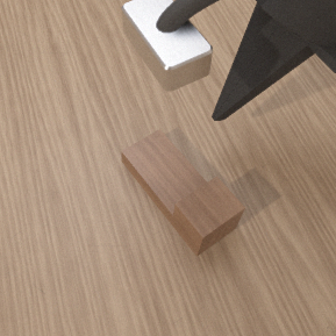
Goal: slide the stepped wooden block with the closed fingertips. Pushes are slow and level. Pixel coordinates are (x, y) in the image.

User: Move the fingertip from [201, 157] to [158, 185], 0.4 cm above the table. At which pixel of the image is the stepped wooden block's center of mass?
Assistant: [185, 194]

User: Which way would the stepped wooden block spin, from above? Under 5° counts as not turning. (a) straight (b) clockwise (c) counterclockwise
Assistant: c
